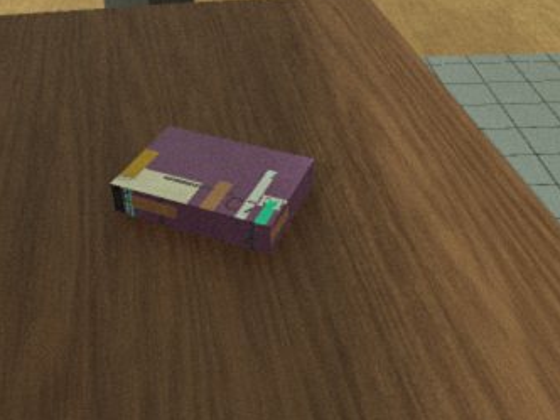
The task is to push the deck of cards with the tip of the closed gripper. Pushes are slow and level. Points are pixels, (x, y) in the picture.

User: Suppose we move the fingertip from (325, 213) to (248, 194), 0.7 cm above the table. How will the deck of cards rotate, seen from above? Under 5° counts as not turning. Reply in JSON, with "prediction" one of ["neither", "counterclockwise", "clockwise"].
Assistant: {"prediction": "neither"}
